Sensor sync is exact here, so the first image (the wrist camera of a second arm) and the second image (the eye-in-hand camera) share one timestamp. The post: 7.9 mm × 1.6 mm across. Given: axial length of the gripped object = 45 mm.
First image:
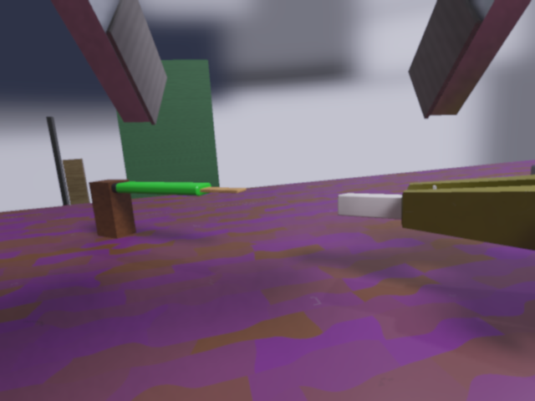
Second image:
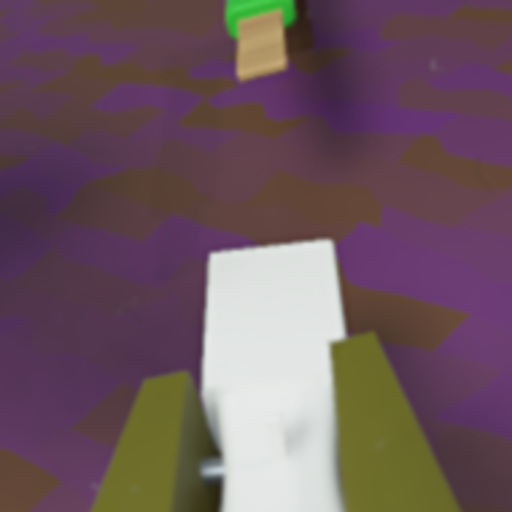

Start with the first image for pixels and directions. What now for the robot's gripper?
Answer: Turn the gripped object 7° counterclockwise, as seen from its tail end. Move the gripped object 4.5 mm up in the image and 0.6 mm toward the camera. Then slide it straight on.
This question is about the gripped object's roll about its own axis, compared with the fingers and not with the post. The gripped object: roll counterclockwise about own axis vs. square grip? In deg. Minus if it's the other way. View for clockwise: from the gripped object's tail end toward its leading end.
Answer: -7
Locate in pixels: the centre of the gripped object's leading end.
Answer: (342, 204)
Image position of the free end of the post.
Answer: (242, 190)
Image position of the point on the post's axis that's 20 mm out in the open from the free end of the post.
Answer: (277, 191)
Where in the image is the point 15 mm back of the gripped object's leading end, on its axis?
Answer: (379, 205)
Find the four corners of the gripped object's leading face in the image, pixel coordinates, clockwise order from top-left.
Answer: (337, 195), (347, 193), (347, 212), (337, 215)
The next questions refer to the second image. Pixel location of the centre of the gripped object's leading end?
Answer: (274, 276)
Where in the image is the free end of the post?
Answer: (262, 72)
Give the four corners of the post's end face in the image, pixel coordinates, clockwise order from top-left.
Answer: (238, 74), (284, 61), (286, 70), (240, 82)
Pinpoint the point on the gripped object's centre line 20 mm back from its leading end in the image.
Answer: (278, 382)
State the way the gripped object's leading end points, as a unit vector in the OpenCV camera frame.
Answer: [-0.01, -0.71, 0.71]
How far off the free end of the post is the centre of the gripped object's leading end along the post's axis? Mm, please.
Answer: 51.6 mm
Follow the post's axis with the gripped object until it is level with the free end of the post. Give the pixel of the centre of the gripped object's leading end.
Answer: (267, 100)
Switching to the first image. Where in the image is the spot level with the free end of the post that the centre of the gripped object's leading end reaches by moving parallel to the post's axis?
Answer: (242, 199)
